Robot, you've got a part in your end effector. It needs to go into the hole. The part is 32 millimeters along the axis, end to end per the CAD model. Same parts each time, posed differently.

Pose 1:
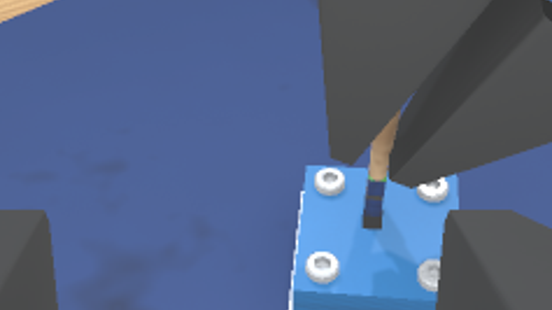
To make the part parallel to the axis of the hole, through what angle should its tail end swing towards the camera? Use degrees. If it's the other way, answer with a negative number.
-3

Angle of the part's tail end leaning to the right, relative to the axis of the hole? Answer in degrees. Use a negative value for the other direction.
4

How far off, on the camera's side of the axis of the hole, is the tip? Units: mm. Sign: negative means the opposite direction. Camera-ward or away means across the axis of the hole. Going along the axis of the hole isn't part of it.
-2.9

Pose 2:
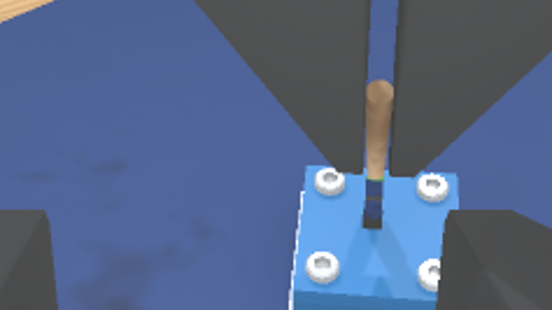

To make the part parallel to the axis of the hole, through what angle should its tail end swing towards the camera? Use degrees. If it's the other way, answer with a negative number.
0

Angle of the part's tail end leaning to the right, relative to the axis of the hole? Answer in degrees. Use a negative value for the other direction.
0

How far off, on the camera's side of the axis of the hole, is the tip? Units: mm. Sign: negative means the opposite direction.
0.0

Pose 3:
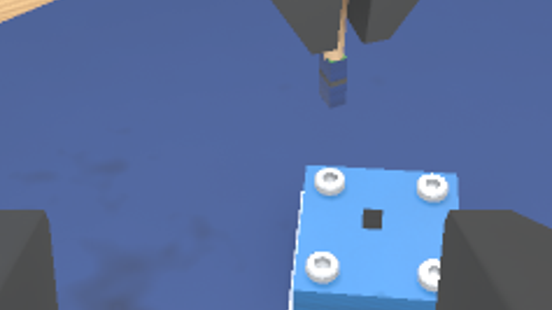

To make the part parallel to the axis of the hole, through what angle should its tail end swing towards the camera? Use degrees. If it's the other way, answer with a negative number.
0

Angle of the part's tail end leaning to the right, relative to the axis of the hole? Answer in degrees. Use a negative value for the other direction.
0

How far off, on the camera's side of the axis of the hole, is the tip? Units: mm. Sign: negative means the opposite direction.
-3.8

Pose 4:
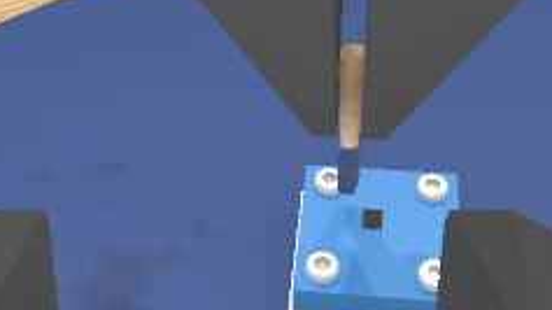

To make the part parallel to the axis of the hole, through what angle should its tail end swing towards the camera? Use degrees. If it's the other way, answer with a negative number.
10

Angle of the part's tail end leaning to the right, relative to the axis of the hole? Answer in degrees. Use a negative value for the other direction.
0

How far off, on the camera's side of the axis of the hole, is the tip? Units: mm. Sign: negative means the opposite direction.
-4.3

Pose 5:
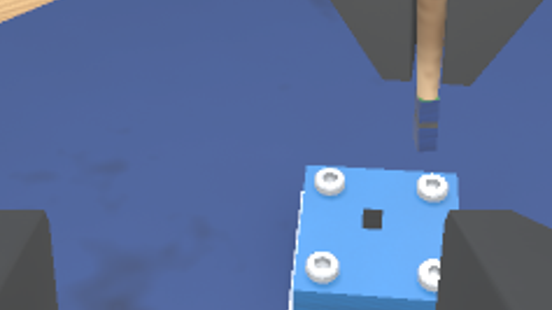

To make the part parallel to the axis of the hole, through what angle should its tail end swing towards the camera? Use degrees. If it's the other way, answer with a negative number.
6

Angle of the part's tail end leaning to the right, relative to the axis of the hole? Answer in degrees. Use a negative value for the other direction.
-2

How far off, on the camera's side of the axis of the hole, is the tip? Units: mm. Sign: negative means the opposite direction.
5.1

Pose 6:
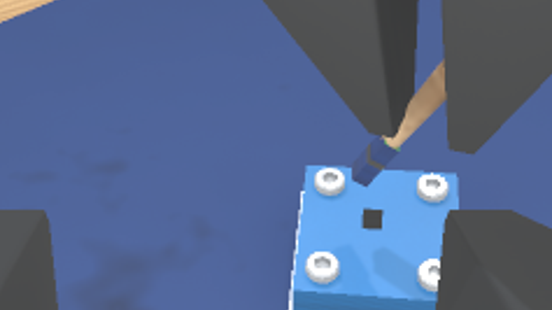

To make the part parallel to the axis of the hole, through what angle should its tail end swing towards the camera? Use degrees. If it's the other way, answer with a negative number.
6

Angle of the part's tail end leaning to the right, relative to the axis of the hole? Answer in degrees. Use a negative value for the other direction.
32

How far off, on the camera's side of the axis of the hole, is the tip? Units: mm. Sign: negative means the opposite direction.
-0.1
